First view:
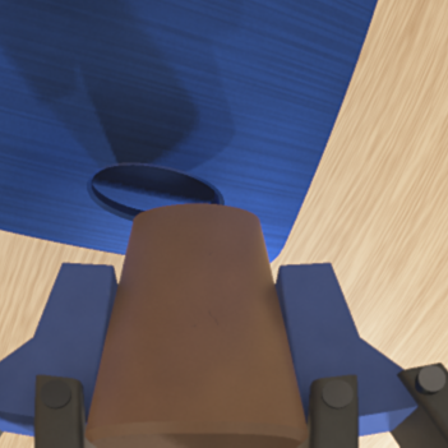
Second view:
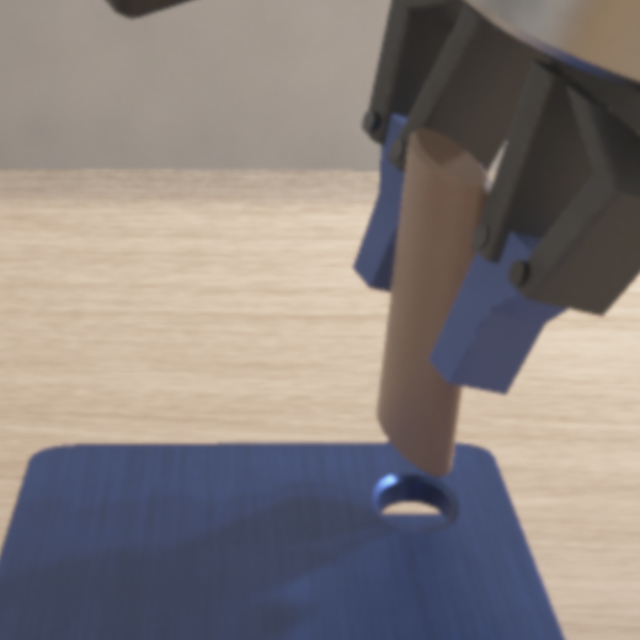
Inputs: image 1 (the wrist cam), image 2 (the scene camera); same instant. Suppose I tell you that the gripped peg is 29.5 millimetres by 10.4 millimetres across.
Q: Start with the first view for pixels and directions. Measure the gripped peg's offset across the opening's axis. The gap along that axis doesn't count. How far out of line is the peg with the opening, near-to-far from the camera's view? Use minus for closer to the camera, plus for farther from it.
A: +4.6 mm
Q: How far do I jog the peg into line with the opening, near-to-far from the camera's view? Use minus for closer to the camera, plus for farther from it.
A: -4.6 mm
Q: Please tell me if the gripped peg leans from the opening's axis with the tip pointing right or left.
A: Right
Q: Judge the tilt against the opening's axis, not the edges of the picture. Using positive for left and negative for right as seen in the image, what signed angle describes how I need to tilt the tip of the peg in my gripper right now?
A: 13°
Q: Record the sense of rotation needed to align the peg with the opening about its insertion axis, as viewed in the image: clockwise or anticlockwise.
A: clockwise
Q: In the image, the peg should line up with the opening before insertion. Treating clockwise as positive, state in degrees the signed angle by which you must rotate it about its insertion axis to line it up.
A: +19°
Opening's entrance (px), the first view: (158, 196)
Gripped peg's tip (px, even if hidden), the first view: (196, 220)
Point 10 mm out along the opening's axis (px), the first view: (165, 216)
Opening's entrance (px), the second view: (415, 502)
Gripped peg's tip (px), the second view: (412, 442)
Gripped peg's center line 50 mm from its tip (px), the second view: (443, 208)
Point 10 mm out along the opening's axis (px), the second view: (416, 452)
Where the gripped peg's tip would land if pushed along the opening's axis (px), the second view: (411, 489)
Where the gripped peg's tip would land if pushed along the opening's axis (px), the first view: (187, 202)
